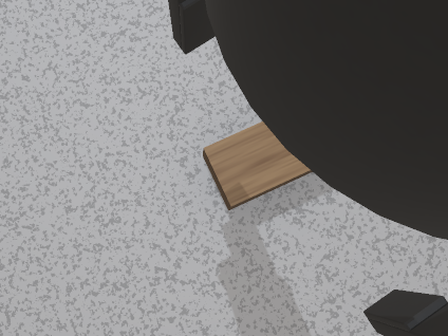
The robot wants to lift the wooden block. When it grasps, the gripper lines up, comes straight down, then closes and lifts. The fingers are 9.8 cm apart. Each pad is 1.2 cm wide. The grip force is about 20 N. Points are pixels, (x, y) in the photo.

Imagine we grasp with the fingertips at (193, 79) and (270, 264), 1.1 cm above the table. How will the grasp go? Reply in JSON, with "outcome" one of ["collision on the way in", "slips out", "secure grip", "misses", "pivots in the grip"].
{"outcome": "secure grip"}
